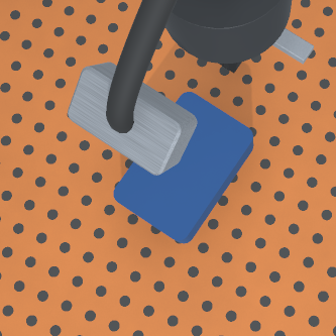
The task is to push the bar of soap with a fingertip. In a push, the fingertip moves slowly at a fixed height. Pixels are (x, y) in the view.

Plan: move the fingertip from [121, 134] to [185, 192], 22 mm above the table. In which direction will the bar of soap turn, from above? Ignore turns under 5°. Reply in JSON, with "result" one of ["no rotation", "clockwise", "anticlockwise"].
{"result": "anticlockwise"}
